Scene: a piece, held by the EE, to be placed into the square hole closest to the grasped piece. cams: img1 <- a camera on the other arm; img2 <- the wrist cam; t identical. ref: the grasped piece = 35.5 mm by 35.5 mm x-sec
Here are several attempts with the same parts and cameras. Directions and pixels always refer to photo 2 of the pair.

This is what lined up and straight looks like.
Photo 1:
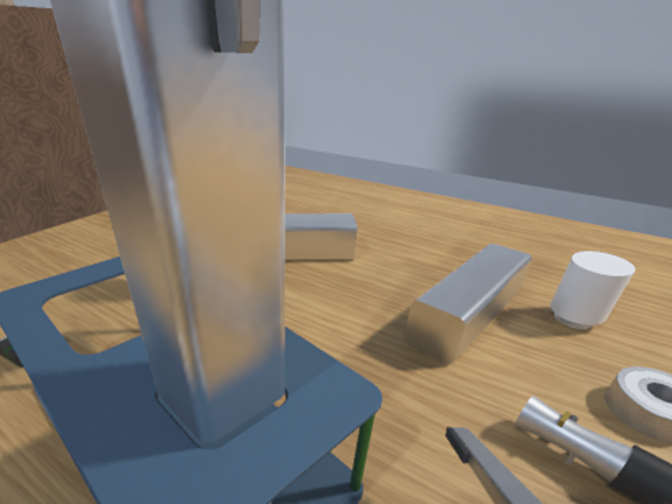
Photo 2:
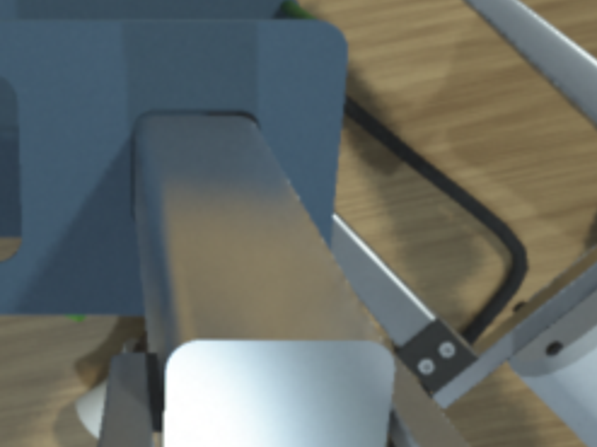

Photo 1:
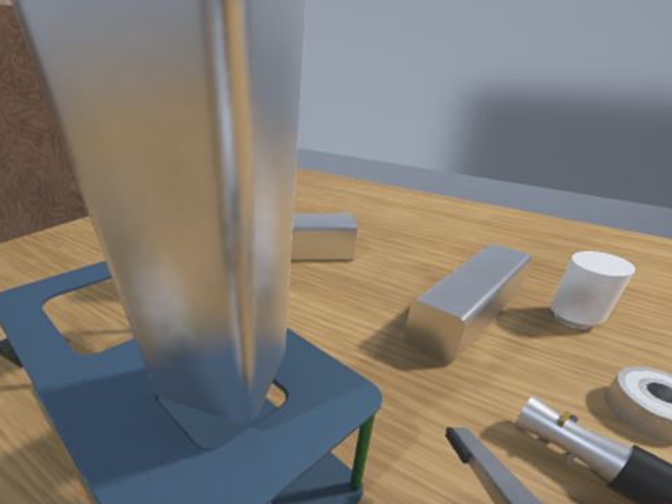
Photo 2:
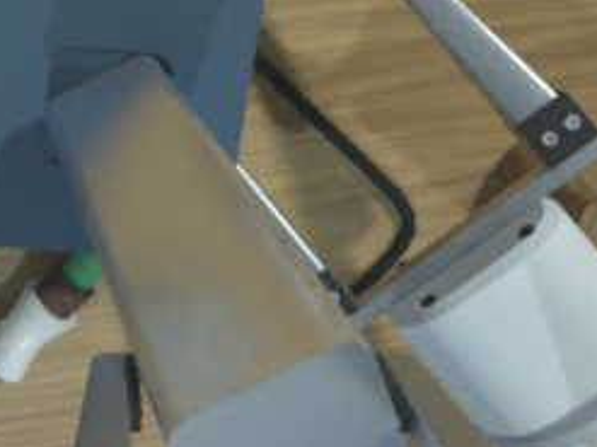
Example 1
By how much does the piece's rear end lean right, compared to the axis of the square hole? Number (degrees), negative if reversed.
+7

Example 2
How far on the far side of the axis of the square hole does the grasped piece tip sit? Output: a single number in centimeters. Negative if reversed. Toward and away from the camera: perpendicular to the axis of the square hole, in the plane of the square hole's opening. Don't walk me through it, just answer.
+0.07

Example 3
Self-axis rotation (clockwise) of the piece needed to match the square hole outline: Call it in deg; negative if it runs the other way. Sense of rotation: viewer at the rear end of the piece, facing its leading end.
+30

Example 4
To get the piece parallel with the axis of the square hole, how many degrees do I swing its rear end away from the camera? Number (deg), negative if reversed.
-8

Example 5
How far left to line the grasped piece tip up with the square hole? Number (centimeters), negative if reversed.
+0.28

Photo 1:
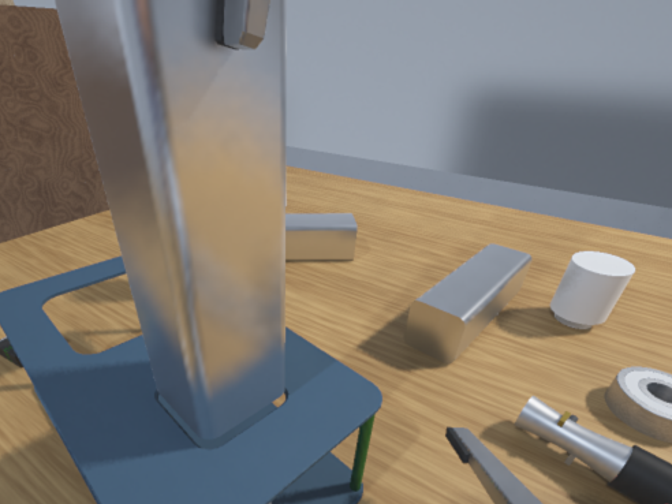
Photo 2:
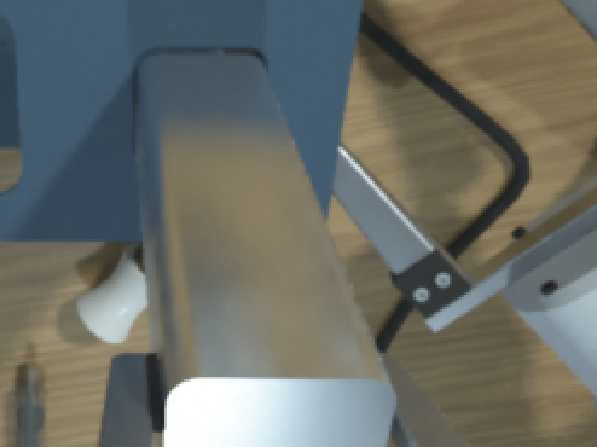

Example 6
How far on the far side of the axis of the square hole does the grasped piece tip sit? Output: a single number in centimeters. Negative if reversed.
-0.03

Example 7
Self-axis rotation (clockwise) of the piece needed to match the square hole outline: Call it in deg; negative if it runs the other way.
0

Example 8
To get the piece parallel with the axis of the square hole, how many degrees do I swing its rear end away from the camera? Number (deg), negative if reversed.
0

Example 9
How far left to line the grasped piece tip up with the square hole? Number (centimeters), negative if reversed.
-0.02
